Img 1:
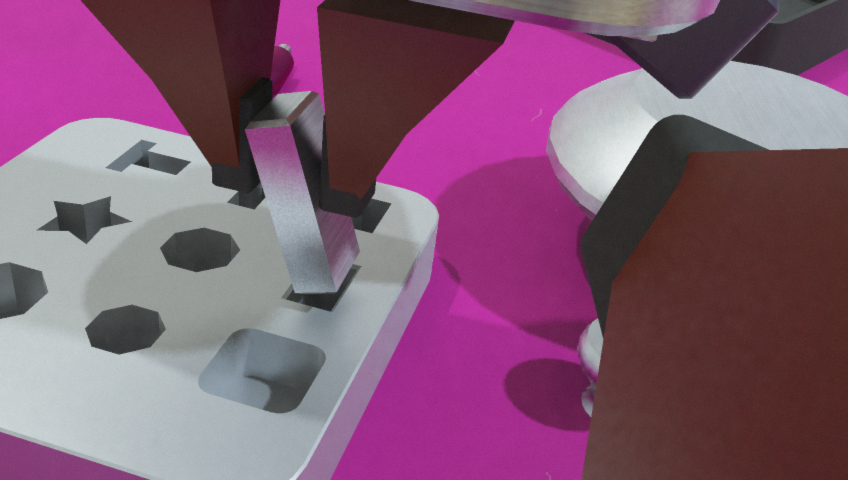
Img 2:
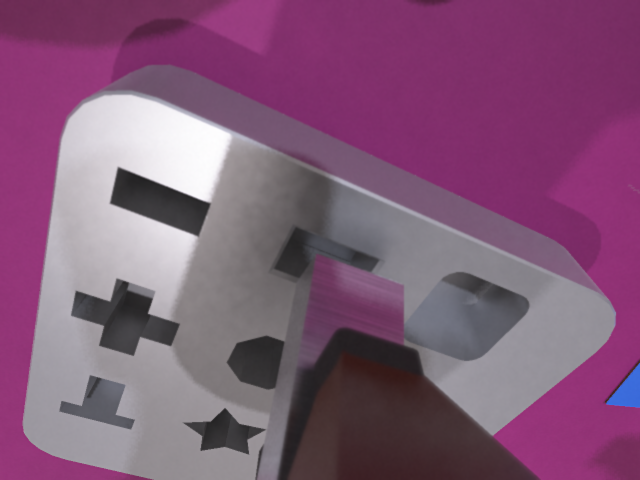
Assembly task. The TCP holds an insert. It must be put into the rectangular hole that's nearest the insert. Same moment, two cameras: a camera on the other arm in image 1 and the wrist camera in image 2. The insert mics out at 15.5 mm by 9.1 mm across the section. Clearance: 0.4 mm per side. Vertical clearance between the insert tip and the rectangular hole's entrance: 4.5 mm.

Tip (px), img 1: (329, 275)
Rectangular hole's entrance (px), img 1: (322, 281)
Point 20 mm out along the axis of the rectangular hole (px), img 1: (327, 202)
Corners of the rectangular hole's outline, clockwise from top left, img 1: (315, 256), (357, 267), (330, 309), (285, 297)
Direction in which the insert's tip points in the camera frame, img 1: [0.19, 0.86, 0.48]
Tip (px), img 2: (349, 278)
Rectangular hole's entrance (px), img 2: (326, 267)
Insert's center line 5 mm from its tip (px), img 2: (346, 304)
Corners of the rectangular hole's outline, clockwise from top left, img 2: (295, 229), (379, 262), (353, 301), (273, 271)
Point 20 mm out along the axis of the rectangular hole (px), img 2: (326, 355)
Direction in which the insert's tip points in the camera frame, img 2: [0.13, -0.76, 0.64]
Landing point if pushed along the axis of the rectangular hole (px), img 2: (348, 262)
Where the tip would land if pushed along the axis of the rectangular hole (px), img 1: (328, 292)

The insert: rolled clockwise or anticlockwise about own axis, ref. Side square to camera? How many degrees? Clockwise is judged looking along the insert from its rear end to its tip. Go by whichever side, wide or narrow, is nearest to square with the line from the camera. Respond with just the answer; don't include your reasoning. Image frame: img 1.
27° clockwise

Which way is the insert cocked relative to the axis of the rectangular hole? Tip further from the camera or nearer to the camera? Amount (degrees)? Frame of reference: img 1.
6° nearer

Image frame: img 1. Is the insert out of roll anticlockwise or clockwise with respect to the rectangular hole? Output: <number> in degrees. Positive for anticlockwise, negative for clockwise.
2

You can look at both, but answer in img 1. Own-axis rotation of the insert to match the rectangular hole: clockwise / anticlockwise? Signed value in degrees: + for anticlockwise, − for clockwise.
-2

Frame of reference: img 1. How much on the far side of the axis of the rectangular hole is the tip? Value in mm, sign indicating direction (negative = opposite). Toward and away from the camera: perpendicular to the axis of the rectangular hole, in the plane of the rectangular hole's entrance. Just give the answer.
-3.8

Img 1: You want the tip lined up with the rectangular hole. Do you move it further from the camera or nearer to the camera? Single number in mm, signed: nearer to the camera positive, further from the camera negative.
-3.8

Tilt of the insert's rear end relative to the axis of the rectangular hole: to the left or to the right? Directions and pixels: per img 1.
Left

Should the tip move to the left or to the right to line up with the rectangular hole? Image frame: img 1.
Left

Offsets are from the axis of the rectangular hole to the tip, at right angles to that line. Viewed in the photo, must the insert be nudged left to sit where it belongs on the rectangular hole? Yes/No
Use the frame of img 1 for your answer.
Yes

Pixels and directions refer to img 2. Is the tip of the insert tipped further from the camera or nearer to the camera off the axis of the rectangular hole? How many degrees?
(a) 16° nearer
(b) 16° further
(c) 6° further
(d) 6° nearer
a
